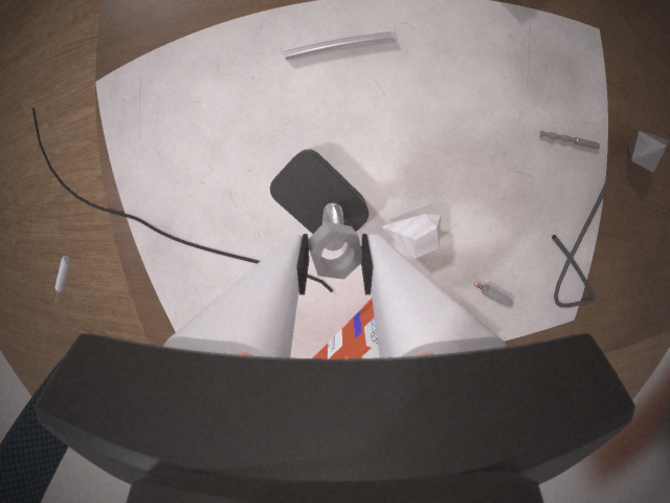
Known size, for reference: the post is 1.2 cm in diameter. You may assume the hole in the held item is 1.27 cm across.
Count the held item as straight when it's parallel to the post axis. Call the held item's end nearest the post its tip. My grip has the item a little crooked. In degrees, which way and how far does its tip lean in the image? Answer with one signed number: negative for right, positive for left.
13°
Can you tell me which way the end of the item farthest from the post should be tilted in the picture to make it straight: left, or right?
Left
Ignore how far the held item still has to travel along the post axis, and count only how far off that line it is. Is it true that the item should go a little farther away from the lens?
Yes
